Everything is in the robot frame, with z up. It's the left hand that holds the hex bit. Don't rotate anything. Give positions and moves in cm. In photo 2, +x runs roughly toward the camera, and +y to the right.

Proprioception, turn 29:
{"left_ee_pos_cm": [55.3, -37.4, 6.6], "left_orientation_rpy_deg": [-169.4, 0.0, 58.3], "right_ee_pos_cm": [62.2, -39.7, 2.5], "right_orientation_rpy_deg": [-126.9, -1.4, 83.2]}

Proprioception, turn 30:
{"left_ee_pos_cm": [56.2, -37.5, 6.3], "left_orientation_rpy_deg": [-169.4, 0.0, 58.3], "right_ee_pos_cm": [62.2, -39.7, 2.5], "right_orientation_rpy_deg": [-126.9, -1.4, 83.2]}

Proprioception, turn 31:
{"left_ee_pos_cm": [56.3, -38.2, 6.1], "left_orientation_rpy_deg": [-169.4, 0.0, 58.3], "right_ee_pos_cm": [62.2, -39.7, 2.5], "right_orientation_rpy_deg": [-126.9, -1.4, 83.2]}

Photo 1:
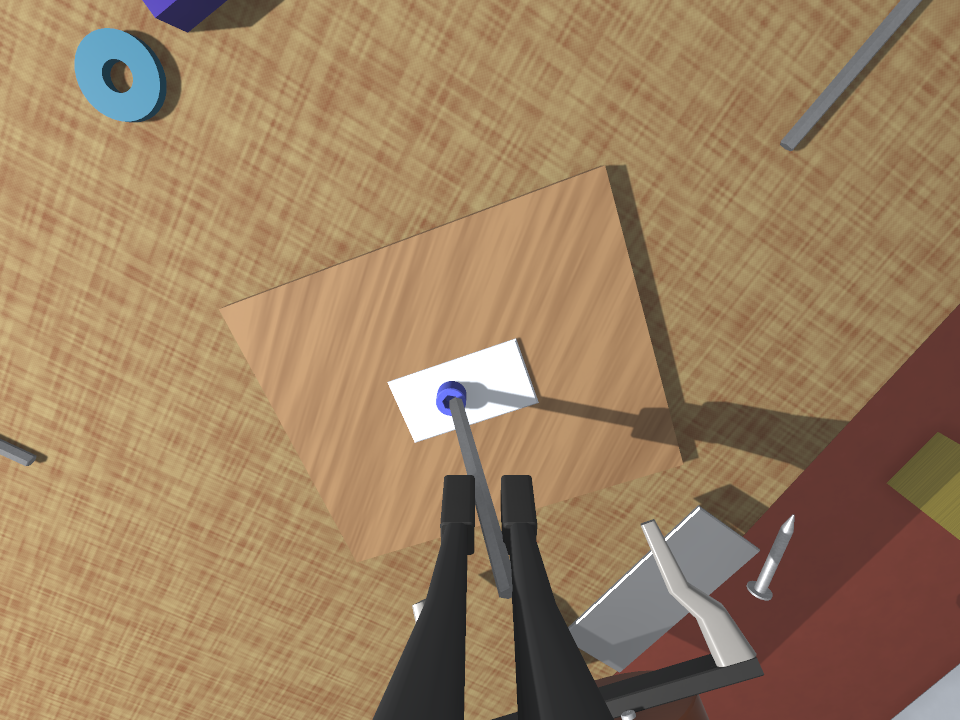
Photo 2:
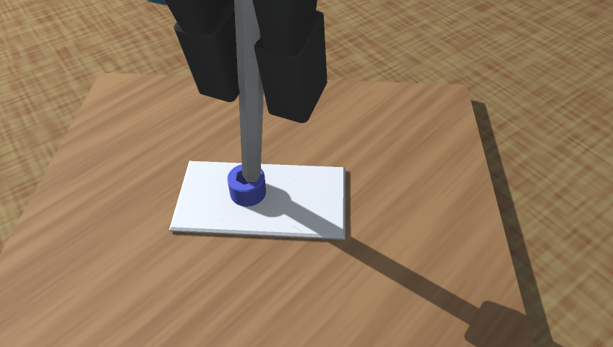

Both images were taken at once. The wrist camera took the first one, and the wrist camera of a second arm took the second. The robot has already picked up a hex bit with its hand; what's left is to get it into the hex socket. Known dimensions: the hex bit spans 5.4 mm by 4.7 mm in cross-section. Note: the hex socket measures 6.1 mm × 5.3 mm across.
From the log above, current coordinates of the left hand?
[56.3, -38.2, 6.1]
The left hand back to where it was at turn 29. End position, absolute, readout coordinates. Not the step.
[55.3, -37.4, 6.6]
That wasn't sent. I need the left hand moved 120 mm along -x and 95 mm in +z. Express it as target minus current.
[-12.0, 0.0, 9.5]
